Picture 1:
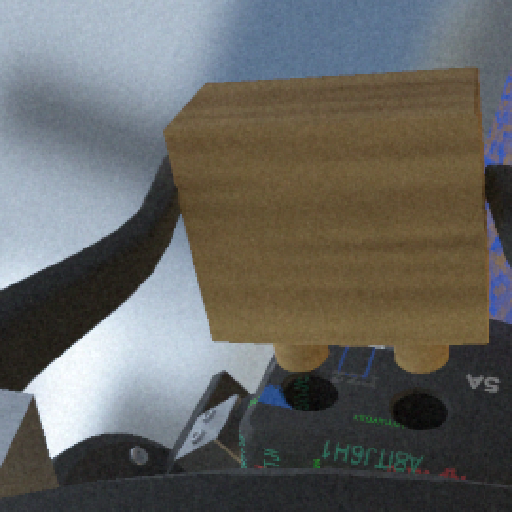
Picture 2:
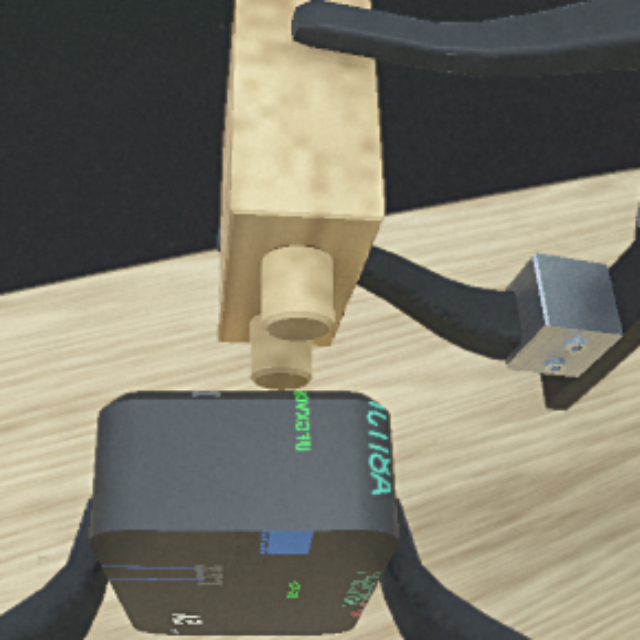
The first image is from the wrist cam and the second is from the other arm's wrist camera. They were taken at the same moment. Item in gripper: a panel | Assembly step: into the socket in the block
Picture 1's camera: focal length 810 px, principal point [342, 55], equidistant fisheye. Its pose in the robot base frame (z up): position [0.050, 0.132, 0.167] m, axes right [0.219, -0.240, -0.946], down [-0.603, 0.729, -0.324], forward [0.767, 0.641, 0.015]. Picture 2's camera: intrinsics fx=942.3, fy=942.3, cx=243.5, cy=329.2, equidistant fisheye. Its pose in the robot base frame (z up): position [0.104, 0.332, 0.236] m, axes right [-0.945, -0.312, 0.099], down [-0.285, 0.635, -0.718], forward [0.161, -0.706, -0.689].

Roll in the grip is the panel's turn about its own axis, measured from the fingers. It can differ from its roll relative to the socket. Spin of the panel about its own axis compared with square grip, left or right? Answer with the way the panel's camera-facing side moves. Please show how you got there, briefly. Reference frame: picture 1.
Across its tip, its midline runs from [278, 356] to [448, 357]
Square in the fingers, that would run from [276, 365] to [448, 349]
So it's rolled about 9° left
So: left

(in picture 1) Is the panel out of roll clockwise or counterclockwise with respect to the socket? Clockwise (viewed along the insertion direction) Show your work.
Across its tip, its midline runs from [278, 356] to [448, 357]
Matched to the socket, that would run from [279, 353] to [448, 361]
So it's rolled about 4° counterclockwise
So: counterclockwise

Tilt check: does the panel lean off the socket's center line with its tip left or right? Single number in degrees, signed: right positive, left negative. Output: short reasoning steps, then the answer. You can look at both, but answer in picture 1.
Tip at [362, 358]
30 mm back along its center line: [339, 199]
If it were straight, that would be at [370, 199]
The difference has a component of 30.8 px left
At about 6.94 px/mm, that's 30.8 / 6.94 = 4.4 mm
Its back end leans asin(4.4 / 30) = 8° that way, so its tip points right
So: 8

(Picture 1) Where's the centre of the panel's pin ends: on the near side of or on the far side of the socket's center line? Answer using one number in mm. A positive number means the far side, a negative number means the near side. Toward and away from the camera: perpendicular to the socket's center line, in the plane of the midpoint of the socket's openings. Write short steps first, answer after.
Picture 1: tip at [362, 358], socket at [365, 399]
Picture 2: tip at [289, 357], socket at [253, 455]
Let g be the gap along the axis, d the offset away from picture 1's camera, and s the offset to the right in picture 1
s ≈ -0.9 mm
In picture 1 it looks 6.8 mm out along the axis: 0.73 g + 0.68 d = 6.8
In picture 2 it looks 4.6 mm across the axis (right is positive): -0.98 d - 0.18 s = 4.6
Solving: g = 13.5 mm, d = -4.5 mm
So: -4.5

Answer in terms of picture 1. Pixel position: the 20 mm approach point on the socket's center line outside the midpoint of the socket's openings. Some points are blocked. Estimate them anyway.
[370, 311]

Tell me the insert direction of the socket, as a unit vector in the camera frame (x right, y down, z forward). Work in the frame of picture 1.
[-0.03, 0.95, 0.32]

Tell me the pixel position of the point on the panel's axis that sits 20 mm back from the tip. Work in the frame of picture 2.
[288, 220]

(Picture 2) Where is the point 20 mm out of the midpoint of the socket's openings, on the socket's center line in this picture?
[252, 315]

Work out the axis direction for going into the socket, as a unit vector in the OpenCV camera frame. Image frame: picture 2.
[0.00, 0.87, -0.50]

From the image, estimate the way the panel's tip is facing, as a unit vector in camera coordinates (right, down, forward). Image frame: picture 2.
[-0.02, 0.93, -0.37]

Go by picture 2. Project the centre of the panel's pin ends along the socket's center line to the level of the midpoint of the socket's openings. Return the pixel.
[291, 455]

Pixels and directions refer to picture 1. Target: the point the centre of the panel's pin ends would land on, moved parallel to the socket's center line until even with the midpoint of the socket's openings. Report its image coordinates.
[358, 416]
